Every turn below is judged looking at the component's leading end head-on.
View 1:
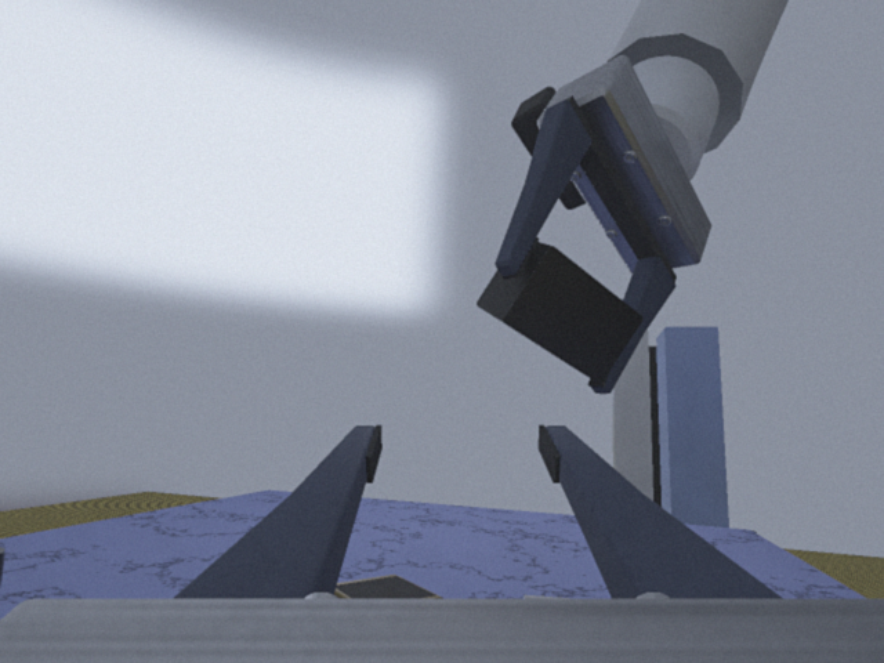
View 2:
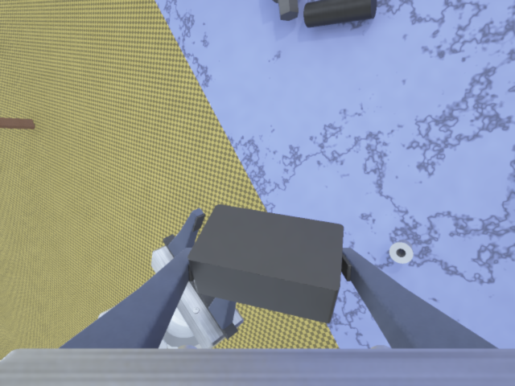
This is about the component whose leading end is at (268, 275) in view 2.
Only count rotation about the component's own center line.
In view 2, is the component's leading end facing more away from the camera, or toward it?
away
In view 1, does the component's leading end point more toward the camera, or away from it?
toward
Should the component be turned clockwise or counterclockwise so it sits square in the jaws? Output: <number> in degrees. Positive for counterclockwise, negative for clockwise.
-14.9
